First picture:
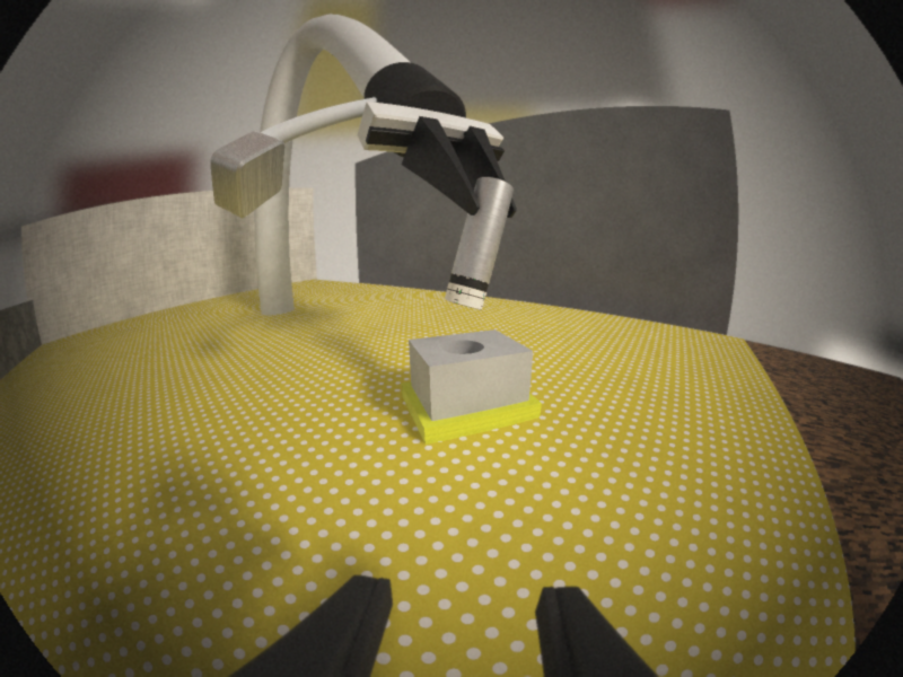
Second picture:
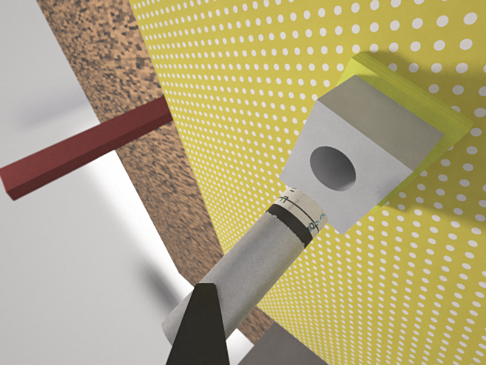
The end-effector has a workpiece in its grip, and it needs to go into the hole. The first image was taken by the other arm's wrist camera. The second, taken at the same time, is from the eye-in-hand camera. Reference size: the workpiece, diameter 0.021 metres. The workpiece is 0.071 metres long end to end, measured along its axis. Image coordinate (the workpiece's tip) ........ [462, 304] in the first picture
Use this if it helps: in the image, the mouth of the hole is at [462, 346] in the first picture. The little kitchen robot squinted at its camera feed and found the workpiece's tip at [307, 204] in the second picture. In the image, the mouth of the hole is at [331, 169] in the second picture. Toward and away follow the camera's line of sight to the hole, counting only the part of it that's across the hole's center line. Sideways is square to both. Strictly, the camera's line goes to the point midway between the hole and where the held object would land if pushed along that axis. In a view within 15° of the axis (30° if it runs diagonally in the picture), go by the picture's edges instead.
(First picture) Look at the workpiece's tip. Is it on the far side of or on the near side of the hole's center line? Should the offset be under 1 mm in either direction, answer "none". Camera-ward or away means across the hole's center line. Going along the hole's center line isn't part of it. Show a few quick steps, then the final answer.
The first picture: tip at [462, 304], hole at [462, 346]
The second picture: tip at [307, 204], hole at [331, 169]
Let g be the gap along the axis, d the offset away from the first picture's camera, and s the offset to the right in the first picture
s ≈ 0.1 mm
In the first picture it looks 22.5 mm out along the axis: 0.95 g + 0.33 d = 22.5
In the second picture it looks 4.1 mm across the axis (down is positive): 0.97 d - 0.22 s = 4.1
Solving: g = 22.2 mm, d = 4.2 mm
Final answer: far side

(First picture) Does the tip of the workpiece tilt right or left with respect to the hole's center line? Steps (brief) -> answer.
Tip at [462, 304]
50 mm back along its center line: [486, 217]
If it were straight, that would be at [462, 211]
The difference has a component of 25.1 px right
At about 1.88 px/mm, that's 25.1 / 1.88 = 13.4 mm
Its rear end leans asin(13.4 / 50) = 16° that way, so its tip points left
Final answer: left

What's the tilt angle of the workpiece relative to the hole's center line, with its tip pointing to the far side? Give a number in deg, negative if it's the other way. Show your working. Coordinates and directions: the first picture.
If it were straight, the workpiece would be seen about 78° from end-on
It's seen about 88° from end-on
Its rear end leans 88 - 78 = 10° to the far side, so its tip points to the near side
Final answer: -10
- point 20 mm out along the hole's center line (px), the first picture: [462, 310]
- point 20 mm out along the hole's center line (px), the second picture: [304, 193]
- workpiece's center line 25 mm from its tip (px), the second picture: [266, 250]
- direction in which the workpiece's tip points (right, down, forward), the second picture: [0.69, -0.69, 0.23]
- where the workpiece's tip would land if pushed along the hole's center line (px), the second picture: [336, 177]
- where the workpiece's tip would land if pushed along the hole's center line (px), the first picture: [463, 344]

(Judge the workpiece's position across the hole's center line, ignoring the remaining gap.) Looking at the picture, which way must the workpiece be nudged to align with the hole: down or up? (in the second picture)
Up

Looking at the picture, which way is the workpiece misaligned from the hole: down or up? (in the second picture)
Down
